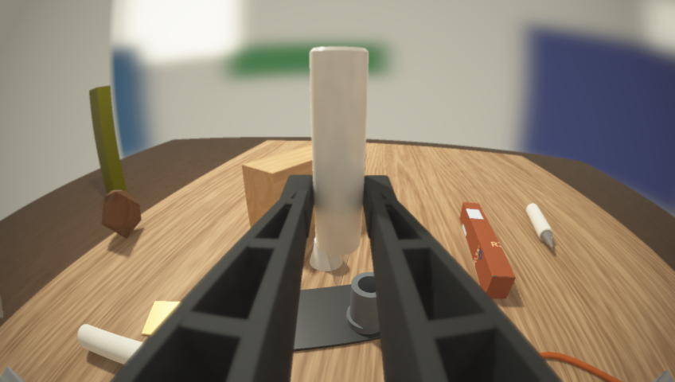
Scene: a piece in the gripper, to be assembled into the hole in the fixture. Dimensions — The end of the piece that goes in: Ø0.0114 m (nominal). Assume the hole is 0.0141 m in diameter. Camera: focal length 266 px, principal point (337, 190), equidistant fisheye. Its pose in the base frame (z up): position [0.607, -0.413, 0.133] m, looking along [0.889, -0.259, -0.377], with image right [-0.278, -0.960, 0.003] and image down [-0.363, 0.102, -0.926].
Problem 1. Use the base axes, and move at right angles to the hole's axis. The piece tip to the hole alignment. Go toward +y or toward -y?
-y
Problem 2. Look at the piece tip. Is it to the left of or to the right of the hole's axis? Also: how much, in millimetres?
15.8 mm left
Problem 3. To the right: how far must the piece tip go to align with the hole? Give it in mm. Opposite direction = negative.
15.8
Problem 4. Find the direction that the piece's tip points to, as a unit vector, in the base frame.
[0.09, -0.03, -1.00]
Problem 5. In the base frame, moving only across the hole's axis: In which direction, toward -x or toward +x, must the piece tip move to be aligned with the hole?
+x
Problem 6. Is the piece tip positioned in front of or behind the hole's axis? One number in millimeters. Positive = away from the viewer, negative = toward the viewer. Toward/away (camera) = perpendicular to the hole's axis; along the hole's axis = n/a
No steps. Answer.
-23.9
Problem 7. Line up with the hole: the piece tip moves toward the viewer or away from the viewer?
Away
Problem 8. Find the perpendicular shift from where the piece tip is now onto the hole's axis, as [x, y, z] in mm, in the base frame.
[16.4, -23.5, 0.0]
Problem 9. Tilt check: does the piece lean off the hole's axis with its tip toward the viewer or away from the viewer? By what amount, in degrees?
5° away
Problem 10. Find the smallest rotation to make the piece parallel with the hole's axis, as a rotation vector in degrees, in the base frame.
[1, 5, 0]
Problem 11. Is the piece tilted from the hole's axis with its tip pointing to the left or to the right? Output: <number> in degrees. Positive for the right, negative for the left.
0
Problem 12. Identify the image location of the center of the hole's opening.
(370, 284)
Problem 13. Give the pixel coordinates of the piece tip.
(337, 284)
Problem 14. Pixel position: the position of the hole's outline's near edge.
(370, 292)
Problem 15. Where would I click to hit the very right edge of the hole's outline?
(383, 284)
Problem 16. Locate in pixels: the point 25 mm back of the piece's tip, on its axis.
(338, 240)
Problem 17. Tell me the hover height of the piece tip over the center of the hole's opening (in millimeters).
20.0
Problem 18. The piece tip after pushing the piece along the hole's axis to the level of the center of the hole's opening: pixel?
(337, 314)
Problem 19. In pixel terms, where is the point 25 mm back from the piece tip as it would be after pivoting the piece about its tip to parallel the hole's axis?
(338, 237)
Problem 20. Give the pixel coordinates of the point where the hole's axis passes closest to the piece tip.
(373, 255)
